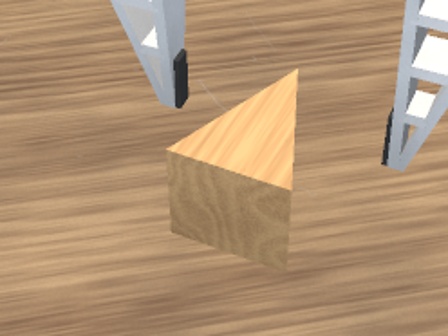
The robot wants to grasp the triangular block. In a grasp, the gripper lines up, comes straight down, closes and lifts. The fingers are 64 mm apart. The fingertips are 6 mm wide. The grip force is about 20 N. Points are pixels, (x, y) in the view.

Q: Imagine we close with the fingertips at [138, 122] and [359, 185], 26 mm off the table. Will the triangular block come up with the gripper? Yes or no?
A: Yes
